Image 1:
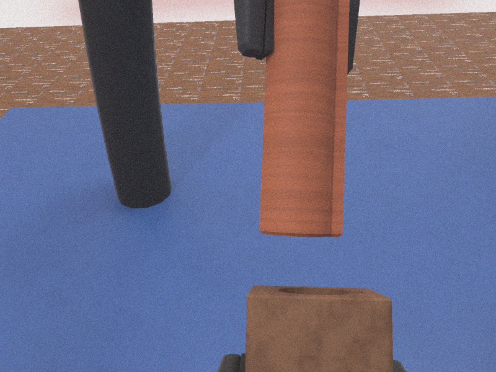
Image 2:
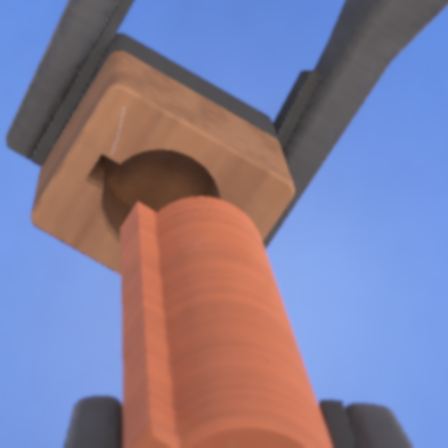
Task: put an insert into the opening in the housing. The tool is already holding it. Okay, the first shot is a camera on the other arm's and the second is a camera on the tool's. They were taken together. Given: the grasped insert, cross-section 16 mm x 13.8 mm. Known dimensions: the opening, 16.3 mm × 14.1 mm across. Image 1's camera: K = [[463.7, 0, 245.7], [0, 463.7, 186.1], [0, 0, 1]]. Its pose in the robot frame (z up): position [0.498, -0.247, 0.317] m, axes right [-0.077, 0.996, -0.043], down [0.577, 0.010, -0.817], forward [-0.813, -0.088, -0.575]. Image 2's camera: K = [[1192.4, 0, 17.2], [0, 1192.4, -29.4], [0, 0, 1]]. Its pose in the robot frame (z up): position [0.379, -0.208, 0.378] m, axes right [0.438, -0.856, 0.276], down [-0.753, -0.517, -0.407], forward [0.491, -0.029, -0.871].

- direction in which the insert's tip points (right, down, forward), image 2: [0.08, -0.14, 0.99]
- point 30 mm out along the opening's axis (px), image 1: (314, 139)
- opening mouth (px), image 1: (314, 291)
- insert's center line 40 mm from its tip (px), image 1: (301, 34)
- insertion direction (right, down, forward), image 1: [-0.02, 0.99, -0.13]
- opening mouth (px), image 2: (161, 205)
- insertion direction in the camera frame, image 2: [0.09, -0.21, 0.97]
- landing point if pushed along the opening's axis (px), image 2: (195, 214)
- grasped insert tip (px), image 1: (294, 234)
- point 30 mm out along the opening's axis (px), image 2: (168, 333)
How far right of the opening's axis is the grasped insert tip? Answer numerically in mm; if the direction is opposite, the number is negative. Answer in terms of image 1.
-3.9
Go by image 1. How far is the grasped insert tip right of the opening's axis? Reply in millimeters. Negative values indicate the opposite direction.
-3.9
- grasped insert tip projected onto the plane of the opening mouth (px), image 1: (293, 291)
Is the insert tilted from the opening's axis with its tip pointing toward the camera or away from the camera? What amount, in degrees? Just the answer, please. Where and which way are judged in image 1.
away, 4.0°
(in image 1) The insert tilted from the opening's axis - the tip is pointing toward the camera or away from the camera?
away
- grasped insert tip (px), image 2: (200, 255)
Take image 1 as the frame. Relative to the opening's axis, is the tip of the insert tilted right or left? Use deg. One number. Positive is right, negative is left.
-1.7
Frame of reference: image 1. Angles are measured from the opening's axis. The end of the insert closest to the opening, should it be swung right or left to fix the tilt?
It should be swung right.
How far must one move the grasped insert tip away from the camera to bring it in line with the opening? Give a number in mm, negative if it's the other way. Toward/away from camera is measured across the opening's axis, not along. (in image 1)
1.3
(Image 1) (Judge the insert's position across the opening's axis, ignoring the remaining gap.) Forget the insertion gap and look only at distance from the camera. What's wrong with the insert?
Too close to the camera.
